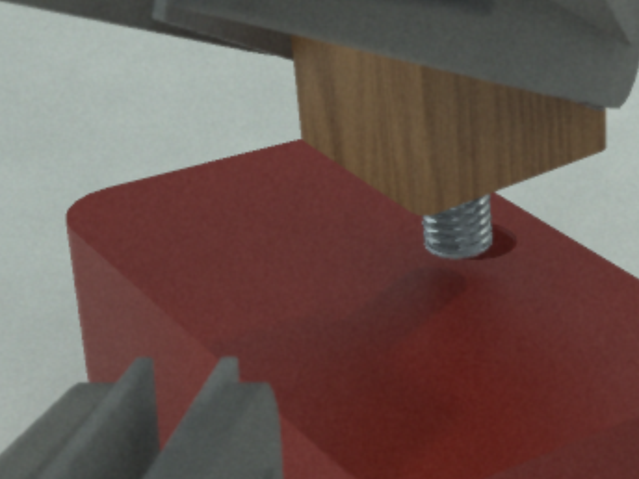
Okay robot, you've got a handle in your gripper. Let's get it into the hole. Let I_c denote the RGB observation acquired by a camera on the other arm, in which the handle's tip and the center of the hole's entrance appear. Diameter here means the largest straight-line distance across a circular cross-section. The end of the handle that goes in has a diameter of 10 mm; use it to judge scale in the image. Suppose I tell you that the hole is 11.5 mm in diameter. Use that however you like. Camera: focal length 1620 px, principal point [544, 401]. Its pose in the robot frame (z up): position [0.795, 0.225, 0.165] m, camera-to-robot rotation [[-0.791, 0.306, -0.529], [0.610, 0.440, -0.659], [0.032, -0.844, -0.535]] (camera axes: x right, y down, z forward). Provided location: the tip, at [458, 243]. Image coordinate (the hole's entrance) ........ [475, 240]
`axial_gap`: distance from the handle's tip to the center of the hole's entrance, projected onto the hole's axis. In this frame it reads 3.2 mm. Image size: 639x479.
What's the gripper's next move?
Tilt the handle's top 3° to the right and 3° away from the viewer, pivoting on its tip. Move the handle 2.5 mm to the right and 7.4 mm away from the viewer. Then slide it straight in.
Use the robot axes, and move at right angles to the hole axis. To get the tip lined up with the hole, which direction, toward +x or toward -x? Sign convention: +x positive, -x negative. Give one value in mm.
-6.3
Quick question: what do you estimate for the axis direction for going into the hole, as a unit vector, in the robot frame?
[0.00, 0.00, -1.00]
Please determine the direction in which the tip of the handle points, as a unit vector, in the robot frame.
[-0.07, -0.01, -1.00]
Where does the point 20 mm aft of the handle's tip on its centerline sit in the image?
[450, 115]
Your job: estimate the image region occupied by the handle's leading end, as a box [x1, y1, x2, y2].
[424, 227, 491, 260]
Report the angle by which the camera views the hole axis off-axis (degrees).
63°
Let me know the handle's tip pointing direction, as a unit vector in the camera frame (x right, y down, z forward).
[0.02, 0.82, 0.58]
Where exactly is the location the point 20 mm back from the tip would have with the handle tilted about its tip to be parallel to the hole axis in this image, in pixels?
[458, 112]
